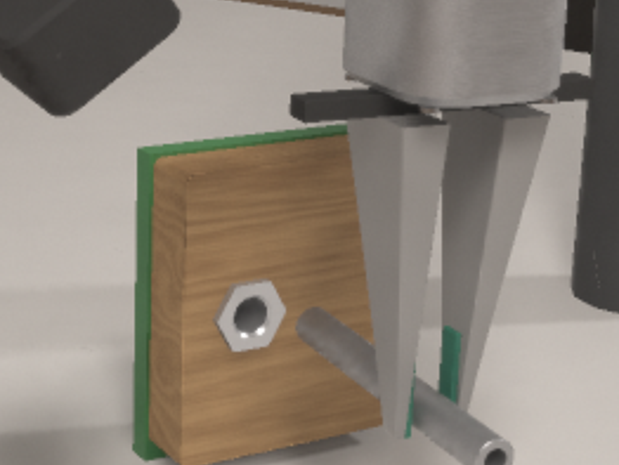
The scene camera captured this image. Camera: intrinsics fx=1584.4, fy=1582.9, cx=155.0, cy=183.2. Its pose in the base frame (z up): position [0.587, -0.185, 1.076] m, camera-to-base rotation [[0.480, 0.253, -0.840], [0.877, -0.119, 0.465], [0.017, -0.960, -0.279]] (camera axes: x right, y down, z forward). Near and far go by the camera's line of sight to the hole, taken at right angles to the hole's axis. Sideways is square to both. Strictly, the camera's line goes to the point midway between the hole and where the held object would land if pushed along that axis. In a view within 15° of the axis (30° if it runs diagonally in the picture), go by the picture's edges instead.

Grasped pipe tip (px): (312, 324)
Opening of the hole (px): (252, 316)
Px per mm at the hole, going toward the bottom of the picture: 3.1
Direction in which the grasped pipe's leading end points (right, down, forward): [-0.37, -0.26, 0.89]
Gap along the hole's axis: 0.026 m
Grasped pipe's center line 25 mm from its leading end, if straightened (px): (358, 352)
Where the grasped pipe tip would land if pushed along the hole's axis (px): (269, 298)
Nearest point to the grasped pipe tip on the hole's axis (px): (295, 344)
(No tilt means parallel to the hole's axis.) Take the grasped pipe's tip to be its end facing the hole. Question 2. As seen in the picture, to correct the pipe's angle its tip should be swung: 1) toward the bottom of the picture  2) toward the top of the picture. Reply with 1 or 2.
1
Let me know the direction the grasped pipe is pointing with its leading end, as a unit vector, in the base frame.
[-0.99, 0.12, 0.00]
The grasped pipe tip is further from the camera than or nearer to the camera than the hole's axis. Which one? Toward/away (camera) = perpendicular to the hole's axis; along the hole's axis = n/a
Further
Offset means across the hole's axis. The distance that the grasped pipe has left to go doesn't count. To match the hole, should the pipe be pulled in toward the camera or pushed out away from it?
Pulled in
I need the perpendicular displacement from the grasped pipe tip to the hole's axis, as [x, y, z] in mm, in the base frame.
[-0.1, -6.1, -5.5]
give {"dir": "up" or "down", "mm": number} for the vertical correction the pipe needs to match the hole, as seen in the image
{"dir": "down", "mm": 8}
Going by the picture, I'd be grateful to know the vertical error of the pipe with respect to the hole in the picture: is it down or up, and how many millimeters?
Up, 8 mm
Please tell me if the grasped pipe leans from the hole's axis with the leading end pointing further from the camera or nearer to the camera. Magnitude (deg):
4.5° further
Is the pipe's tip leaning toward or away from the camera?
It's leaning away from the camera.
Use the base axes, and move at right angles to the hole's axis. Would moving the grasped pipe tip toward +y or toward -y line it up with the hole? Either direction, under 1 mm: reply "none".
-y
